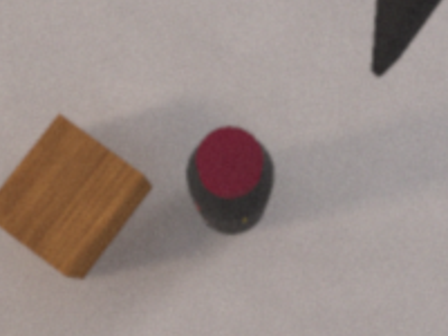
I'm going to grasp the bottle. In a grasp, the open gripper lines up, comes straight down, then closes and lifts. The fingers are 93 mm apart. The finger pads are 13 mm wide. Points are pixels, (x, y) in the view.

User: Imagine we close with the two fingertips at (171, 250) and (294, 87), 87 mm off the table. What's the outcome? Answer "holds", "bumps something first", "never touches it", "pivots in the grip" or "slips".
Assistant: holds
